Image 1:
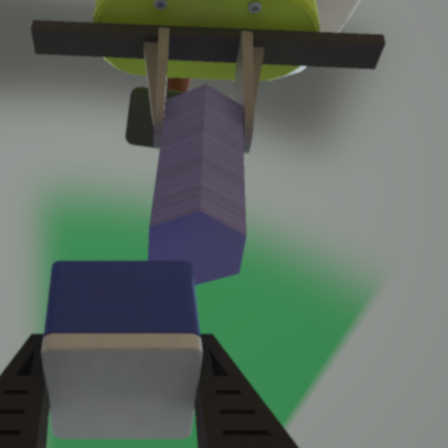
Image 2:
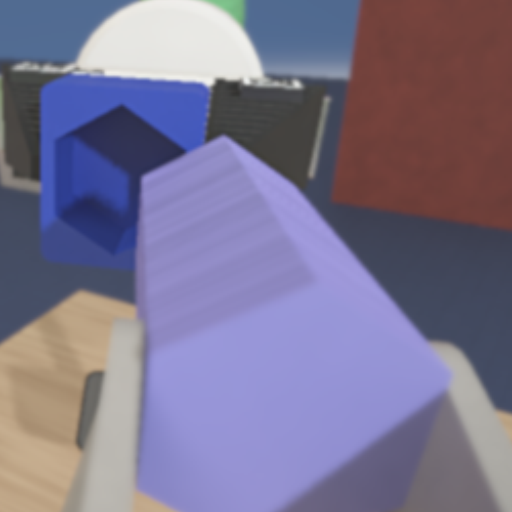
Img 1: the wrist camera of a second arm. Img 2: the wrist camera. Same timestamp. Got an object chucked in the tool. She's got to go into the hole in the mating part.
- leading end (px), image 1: (195, 250)
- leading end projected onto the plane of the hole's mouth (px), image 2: (214, 194)
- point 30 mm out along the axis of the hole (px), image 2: (90, 227)
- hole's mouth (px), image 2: (117, 184)
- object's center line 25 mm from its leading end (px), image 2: (230, 276)
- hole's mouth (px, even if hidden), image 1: (121, 311)
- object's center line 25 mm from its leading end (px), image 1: (198, 191)
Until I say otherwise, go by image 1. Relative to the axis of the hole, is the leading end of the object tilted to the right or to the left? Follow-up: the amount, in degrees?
7° left
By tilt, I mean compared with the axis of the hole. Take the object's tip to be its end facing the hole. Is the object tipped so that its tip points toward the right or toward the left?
Its tip points toward the left.
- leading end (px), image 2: (212, 223)
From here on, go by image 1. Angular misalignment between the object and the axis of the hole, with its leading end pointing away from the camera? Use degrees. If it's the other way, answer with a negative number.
-1
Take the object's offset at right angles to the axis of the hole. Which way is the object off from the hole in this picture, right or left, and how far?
Right, 20 mm
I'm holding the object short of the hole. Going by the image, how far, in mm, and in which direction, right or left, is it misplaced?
20 mm, right
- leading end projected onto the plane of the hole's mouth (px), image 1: (202, 310)
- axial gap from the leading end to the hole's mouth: 2.0 cm
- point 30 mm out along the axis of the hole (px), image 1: (121, 226)
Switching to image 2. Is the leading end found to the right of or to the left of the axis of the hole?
right
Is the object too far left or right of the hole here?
right
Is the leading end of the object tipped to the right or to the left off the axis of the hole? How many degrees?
7° left
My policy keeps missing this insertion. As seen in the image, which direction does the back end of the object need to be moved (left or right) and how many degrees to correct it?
Left, 7 degrees
